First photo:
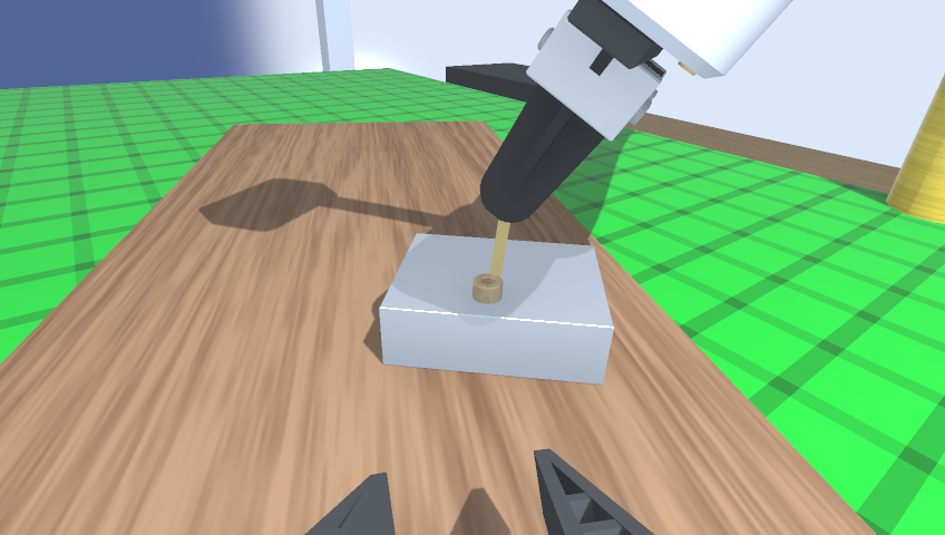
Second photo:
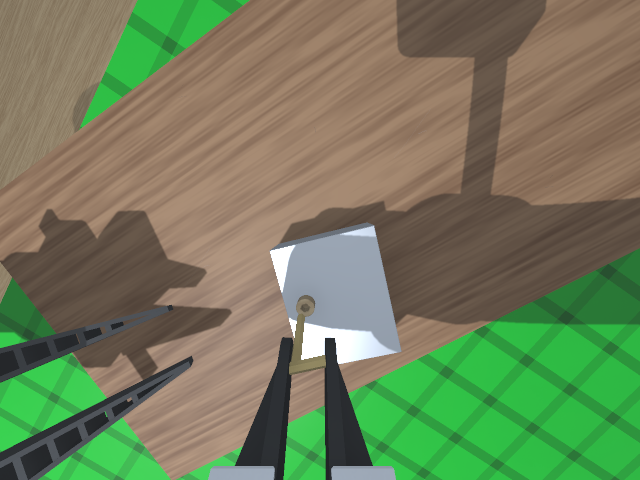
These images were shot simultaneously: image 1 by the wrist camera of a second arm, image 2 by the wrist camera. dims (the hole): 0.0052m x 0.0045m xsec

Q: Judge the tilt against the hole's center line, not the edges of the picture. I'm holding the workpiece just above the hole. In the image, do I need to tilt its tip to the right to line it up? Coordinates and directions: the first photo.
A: Yes
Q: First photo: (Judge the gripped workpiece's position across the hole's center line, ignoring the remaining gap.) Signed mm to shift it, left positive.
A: 2.4 mm
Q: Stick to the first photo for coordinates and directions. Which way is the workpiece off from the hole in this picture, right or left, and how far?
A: Right, 2.4 mm
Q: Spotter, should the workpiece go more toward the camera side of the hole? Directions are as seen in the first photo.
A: No
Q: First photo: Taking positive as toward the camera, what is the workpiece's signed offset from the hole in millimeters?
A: +2.6 mm
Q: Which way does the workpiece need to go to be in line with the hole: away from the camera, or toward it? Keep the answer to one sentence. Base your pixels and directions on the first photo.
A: It needs to go away from the camera.
